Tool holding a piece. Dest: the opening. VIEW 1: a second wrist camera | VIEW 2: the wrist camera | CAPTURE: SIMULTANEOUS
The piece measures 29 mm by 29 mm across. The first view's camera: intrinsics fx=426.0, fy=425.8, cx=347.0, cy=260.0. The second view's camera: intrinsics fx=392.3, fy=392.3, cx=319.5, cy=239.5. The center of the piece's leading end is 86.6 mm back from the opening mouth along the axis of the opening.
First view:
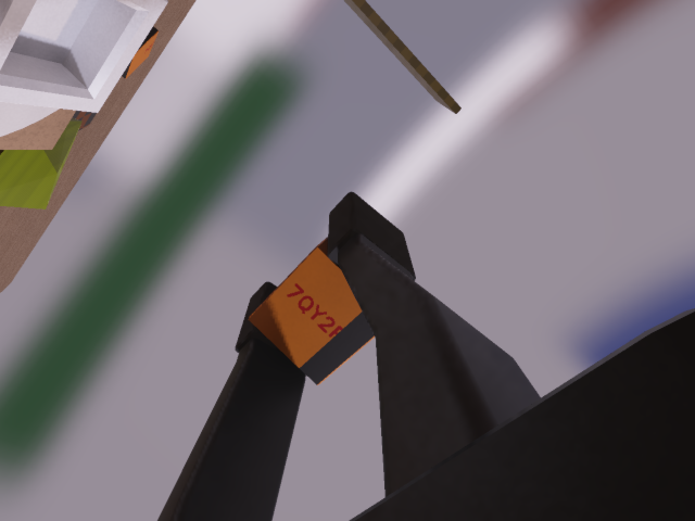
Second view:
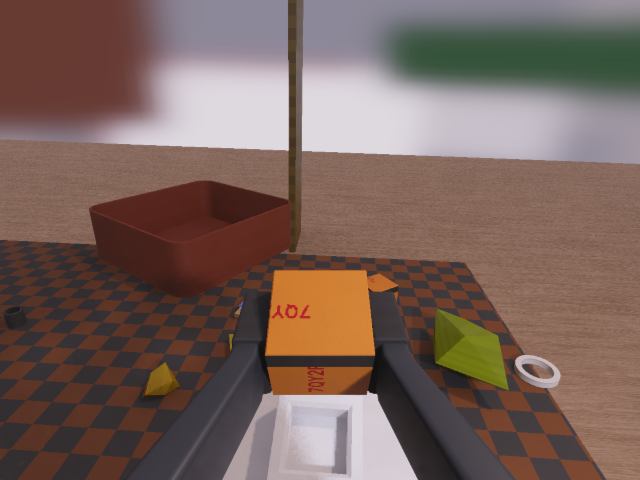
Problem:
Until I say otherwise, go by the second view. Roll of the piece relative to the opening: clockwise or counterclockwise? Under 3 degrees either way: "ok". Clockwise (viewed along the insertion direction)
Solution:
counterclockwise
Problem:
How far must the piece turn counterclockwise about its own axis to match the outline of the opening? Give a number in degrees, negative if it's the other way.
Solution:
-4
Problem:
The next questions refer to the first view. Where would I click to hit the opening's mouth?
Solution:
(78, 44)
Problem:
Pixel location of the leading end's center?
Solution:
(299, 266)
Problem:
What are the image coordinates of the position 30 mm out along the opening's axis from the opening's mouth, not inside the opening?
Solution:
(157, 121)
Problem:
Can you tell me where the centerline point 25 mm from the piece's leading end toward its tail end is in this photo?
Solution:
(362, 327)
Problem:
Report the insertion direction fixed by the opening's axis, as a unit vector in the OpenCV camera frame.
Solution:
[-0.71, -0.70, -0.04]
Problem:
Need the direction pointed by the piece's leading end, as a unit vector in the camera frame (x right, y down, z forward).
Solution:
[-0.71, -0.70, -0.04]
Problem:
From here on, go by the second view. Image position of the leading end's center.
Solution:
(320, 352)
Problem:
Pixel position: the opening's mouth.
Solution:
(317, 436)
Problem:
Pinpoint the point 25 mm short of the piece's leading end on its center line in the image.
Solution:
(320, 310)
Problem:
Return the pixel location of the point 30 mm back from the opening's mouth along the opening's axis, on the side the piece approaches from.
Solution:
(317, 414)
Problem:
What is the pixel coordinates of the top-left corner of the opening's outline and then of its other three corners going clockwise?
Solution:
(291, 404), (348, 408), (346, 473), (283, 468)
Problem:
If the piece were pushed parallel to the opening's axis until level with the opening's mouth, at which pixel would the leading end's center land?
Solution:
(319, 438)
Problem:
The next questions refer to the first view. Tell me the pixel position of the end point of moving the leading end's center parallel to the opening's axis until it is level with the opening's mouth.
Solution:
(74, 47)
